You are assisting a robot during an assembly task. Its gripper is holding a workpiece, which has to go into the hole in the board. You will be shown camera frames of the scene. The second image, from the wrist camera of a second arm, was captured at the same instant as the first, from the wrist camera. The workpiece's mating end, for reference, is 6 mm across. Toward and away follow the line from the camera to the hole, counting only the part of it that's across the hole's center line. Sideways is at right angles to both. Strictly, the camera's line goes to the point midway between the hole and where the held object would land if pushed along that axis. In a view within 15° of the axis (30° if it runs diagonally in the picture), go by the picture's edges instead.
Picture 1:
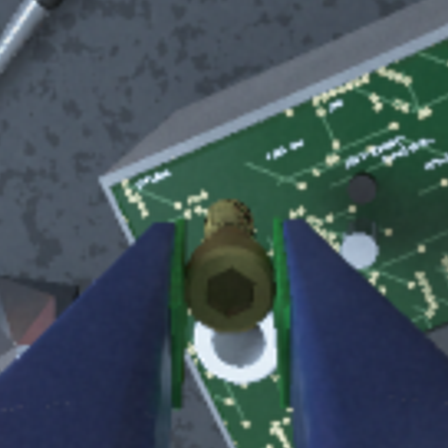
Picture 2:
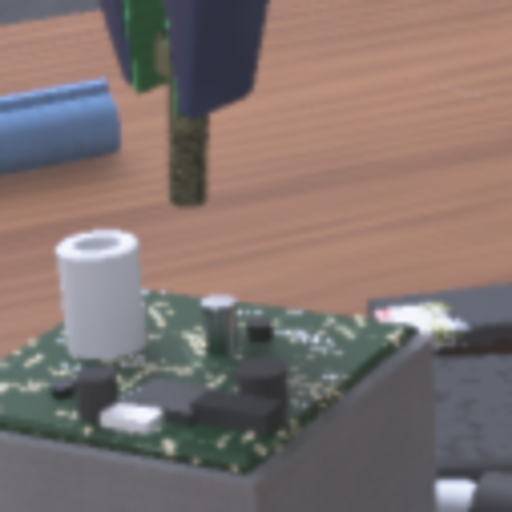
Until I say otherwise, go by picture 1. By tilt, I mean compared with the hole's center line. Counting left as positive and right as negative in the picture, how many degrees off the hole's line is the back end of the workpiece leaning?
-8.9°

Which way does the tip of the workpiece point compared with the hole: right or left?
Left

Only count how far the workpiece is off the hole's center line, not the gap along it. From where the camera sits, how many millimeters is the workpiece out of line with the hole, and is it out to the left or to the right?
7.6 mm, to the left

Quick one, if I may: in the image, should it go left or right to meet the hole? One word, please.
right

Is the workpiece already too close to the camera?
Yes

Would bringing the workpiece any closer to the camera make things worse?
Yes

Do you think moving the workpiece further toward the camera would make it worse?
Yes
